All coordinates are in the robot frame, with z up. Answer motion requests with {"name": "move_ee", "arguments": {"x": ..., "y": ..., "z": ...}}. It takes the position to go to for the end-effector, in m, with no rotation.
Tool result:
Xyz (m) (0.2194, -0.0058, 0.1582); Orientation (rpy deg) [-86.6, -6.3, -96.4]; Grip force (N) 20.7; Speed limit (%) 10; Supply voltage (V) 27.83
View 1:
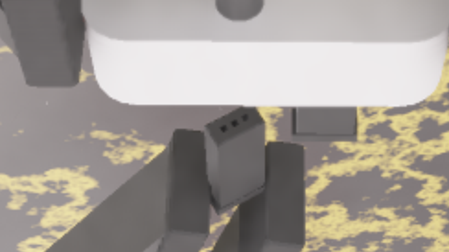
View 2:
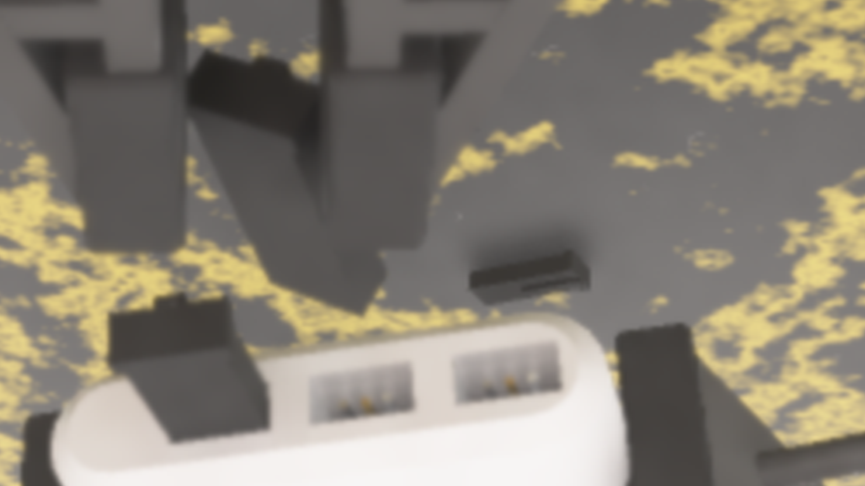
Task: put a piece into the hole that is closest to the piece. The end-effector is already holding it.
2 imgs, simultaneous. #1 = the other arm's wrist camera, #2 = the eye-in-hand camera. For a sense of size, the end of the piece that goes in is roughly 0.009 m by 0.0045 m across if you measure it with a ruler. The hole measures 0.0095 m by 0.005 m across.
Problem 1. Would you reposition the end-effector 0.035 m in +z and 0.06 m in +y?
{"name": "move_ee", "arguments": {"x": 0.2194, "y": 0.0542, "z": 0.1932}}
